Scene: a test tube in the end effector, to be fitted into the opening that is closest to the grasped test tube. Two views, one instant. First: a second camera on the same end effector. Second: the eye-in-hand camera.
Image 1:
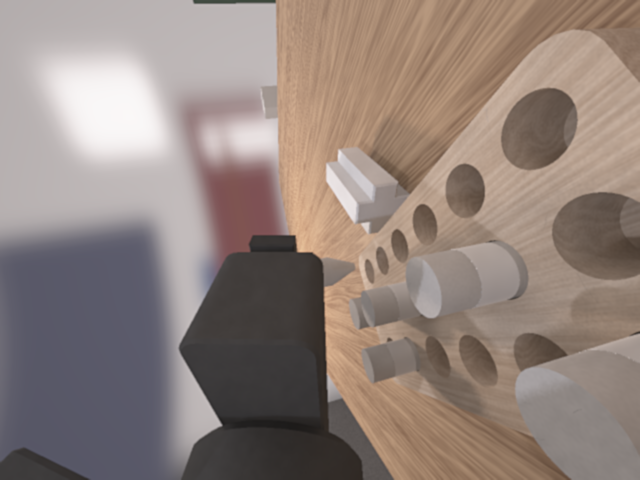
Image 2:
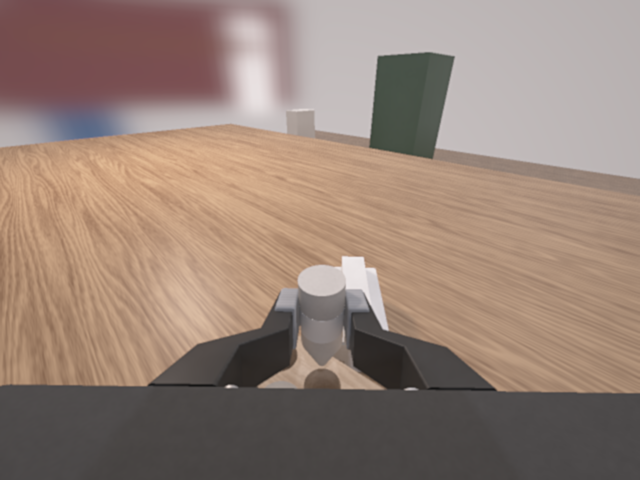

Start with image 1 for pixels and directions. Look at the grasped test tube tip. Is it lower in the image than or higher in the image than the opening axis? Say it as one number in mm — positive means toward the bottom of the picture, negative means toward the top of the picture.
0

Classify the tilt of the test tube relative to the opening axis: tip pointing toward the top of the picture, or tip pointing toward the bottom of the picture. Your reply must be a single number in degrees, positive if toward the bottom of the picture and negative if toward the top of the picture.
0

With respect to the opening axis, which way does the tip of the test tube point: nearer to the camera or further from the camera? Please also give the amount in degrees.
0 degrees
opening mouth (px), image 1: (382, 260)
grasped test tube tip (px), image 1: (354, 266)
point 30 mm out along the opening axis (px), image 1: (337, 269)
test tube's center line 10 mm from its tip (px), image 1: (339, 269)
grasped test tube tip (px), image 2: (321, 361)
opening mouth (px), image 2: (322, 385)
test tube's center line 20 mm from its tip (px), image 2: (321, 332)
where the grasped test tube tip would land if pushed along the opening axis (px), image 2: (321, 385)
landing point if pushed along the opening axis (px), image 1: (381, 260)

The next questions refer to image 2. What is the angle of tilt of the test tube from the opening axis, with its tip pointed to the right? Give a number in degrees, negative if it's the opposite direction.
0
